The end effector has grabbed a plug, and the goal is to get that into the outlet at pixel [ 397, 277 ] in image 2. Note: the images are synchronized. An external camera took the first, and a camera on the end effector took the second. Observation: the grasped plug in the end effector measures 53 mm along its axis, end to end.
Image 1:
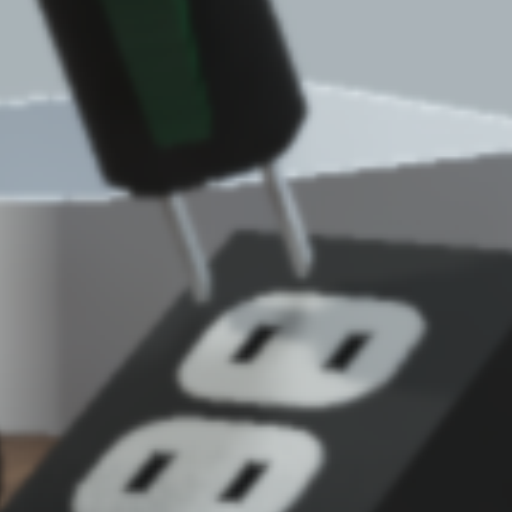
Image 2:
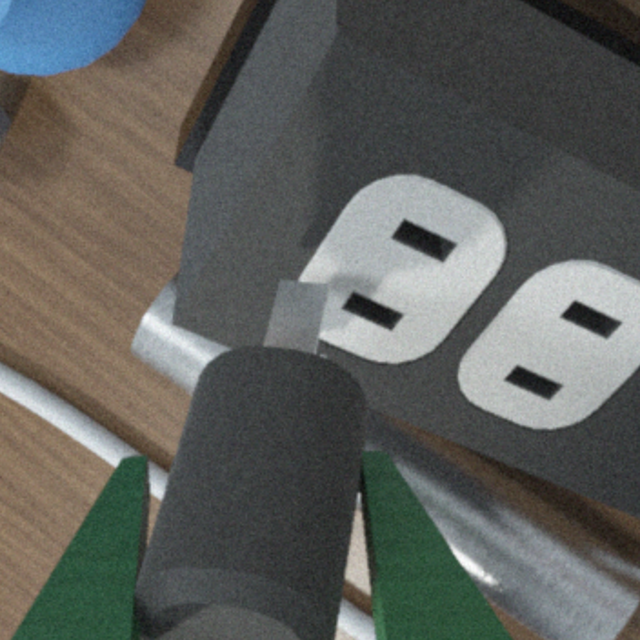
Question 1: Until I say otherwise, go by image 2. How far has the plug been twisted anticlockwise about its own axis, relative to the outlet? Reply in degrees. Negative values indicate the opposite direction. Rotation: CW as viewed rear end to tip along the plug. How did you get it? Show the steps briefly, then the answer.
Across its tip, its midline runs from [281, 318] to [327, 323]
Matched to the outlet, that would run from [283, 310] to [324, 331]
So it's rolled about 28° anticlockwise
Answer: 28
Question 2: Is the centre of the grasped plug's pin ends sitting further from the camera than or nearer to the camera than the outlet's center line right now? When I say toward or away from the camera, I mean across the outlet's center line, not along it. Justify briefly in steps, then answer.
Image 2: tip at [304, 320], outlet at [397, 277]
Image 1: tip at [254, 279], outlet at [300, 347]
Let g be the gap along the axis, d the offset away from image 2's camera, and s the offset to the right in image 2
s ≈ -12.5 mm
In image 2 it looks 4.3 mm out along the axis: 0.58 g + 0.81 d + 0.06 s = 4.3
In image 1 it looks 9.3 mm out along the axis: 0.86 g + 0.03 d - 0.52 s = 9.3
Solving: g = 3.1 mm, d = 4.0 mm
Answer: Further
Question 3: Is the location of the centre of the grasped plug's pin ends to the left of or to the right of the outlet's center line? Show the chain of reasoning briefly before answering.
Tip at [304, 320], outlet at [397, 277]
Gap along the axis ≈ 3.2 mm
Pushed straight in, it lands at [304, 306]
Its miss has a component of 94.2 px to the left
Scale that way ≈ 7.51 px/mm
Offset = 94.2 / 7.51 = 12.5 mm
Answer: Left
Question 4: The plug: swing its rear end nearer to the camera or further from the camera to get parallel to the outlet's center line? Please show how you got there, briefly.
Tip at [304, 320]
30 mm back along its center line: [265, 493]
If it were straight, that would be at [303, 480]
The difference has a component of 14.3 px further from the camera
At about 6.03 px/mm, that's 14.3 / 6.03 = 2.4 mm
Its rear end leans asin(2.4 / 30) = 5° that way, so its tip points nearer to the camera
Answer: Nearer
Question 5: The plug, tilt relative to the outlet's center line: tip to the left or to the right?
Right
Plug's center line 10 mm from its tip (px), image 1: [228, 206]
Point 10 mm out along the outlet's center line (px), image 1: [281, 277]
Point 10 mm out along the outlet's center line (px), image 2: [401, 323]
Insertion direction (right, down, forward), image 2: [0.05, -0.71, 0.70]
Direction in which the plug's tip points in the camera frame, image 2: [0.19, -0.76, 0.62]
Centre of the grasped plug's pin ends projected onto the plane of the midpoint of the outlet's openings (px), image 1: [260, 301]
